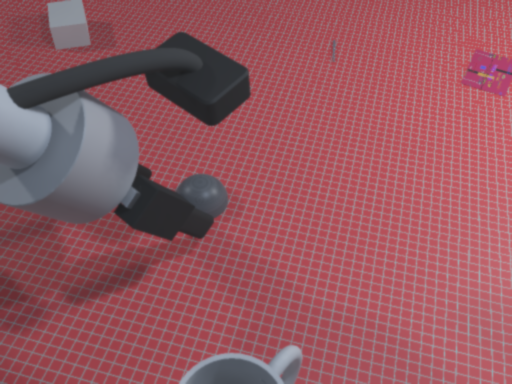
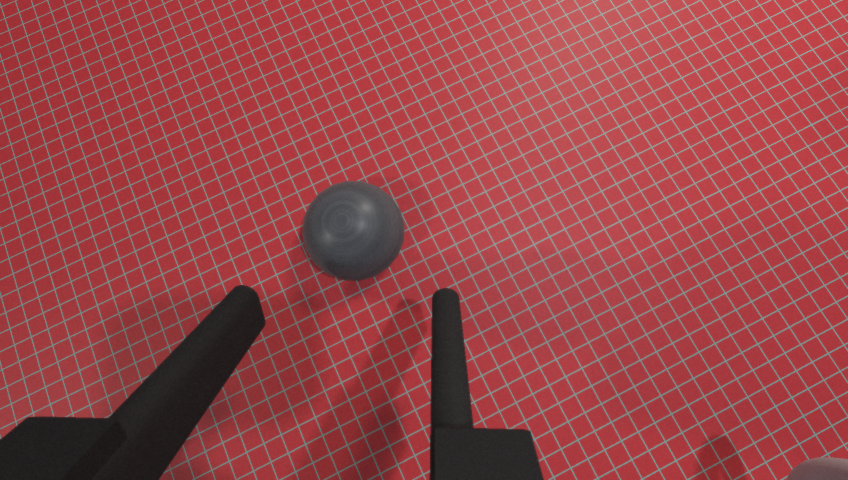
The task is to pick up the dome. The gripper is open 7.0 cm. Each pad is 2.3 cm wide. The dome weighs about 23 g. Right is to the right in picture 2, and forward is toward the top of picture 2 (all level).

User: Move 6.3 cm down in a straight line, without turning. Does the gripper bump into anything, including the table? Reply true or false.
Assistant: true
